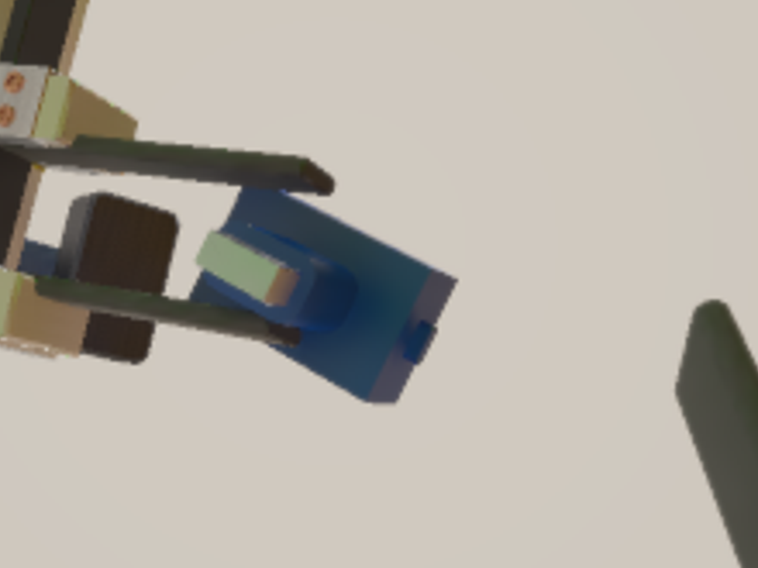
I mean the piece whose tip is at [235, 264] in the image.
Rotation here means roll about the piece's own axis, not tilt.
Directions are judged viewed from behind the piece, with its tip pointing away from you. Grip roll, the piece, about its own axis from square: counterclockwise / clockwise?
Counterclockwise
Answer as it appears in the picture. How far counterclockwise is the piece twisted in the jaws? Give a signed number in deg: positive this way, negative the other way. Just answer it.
-18
